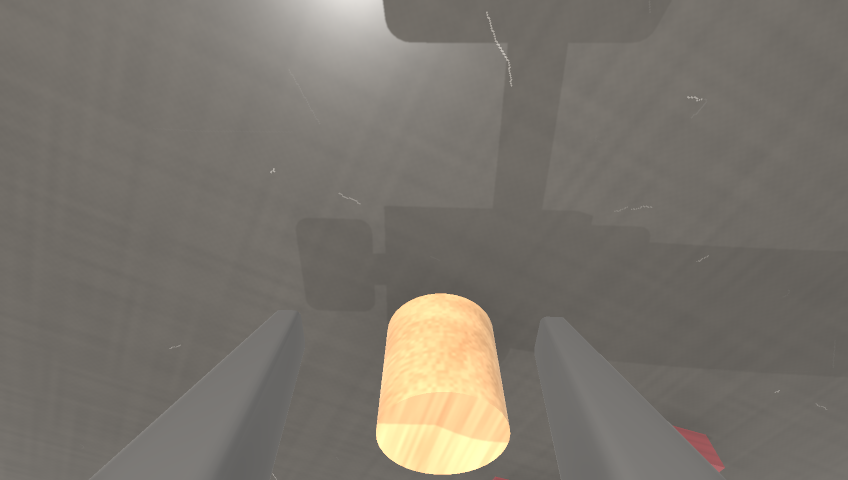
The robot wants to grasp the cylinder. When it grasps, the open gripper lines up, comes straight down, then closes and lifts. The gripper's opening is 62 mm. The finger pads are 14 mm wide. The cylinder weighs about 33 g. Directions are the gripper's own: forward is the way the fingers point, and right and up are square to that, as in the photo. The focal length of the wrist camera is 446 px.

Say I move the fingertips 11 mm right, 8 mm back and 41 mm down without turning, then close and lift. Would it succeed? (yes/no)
no

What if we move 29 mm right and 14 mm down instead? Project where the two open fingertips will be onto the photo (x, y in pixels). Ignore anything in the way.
(412, 367) and (632, 372)

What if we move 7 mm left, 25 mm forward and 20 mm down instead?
(308, 320) and (493, 325)

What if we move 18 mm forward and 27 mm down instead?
(326, 350) and (513, 354)

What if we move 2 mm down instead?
(303, 333) and (536, 339)
